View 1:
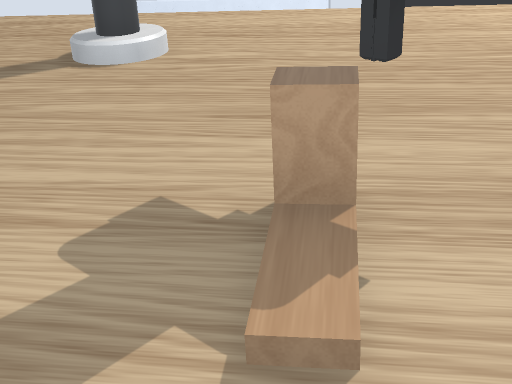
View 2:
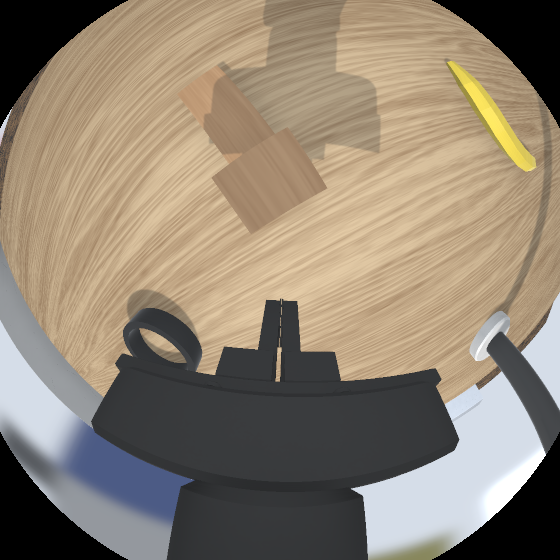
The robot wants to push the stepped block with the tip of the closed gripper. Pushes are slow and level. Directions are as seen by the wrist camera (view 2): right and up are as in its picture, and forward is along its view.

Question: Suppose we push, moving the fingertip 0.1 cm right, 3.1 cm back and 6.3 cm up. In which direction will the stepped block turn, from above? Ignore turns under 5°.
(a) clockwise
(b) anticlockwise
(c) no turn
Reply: b

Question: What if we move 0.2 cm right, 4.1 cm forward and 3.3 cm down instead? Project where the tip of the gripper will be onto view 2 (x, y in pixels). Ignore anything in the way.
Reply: (283, 345)

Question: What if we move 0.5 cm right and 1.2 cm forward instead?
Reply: (289, 306)

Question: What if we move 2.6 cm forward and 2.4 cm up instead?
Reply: (281, 265)

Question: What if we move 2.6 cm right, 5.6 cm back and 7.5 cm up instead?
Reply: (359, 99)
